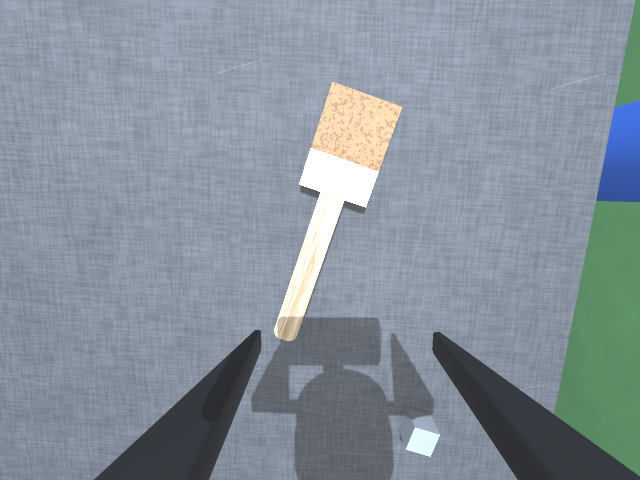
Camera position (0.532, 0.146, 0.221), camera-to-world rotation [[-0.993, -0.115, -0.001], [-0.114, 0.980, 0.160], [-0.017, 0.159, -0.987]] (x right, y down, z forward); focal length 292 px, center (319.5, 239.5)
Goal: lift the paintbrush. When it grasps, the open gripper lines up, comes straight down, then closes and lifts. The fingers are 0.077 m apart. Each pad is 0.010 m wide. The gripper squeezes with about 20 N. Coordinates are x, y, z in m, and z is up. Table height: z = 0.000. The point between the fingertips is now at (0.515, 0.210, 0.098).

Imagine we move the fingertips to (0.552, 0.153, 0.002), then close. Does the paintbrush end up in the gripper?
No

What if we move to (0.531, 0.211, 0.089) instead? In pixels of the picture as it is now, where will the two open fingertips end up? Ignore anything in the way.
(232, 328) and (392, 330)

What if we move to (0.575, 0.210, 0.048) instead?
(183, 288) and (307, 289)

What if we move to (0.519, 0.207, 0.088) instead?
(258, 322) and (418, 324)

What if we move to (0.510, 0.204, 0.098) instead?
(274, 329) and (447, 331)

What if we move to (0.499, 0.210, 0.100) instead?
(296, 345) and (470, 347)

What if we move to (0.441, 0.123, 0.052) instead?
(423, 170) and (562, 170)
